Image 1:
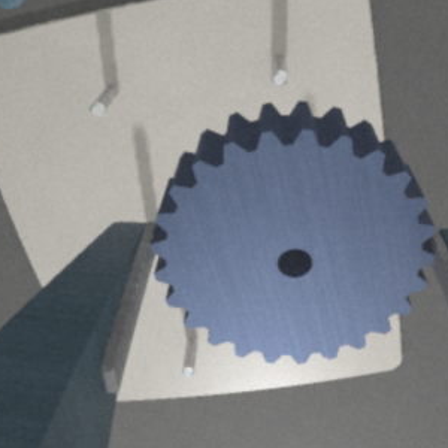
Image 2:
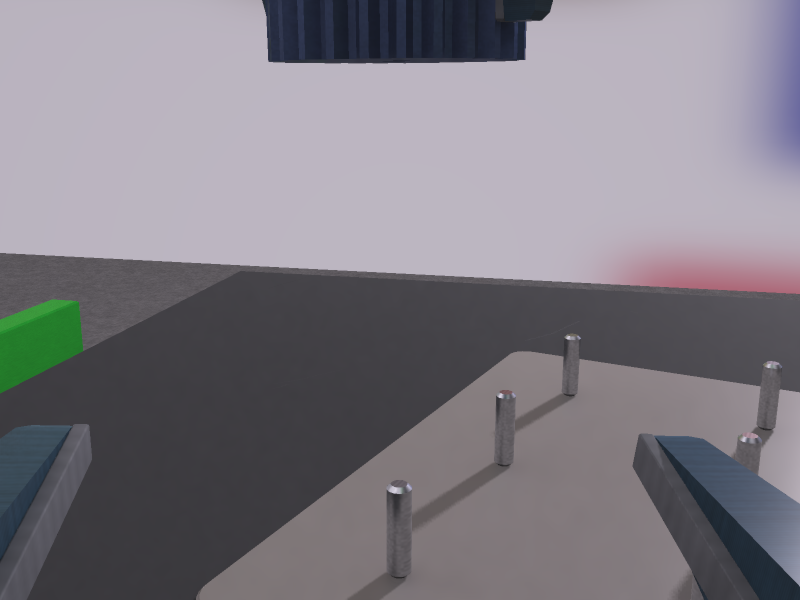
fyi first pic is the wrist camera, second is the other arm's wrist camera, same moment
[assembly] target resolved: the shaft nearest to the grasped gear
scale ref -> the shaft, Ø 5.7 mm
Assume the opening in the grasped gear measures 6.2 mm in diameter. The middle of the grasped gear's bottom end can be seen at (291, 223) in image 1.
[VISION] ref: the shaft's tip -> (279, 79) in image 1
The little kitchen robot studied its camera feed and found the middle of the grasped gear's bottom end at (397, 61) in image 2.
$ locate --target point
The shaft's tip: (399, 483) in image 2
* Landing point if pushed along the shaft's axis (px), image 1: (281, 78)
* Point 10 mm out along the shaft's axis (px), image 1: (280, 88)
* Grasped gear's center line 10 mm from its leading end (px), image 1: (294, 252)

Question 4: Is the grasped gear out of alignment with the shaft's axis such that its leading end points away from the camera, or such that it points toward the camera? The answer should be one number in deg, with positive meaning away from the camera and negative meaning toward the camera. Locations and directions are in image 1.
1

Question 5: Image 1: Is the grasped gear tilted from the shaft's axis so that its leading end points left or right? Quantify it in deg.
0°
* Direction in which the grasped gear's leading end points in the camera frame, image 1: [-0.07, -0.38, 0.92]
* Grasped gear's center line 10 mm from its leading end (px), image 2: (396, 7)
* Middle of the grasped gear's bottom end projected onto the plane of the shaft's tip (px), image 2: (396, 483)
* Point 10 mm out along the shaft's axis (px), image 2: (399, 441)
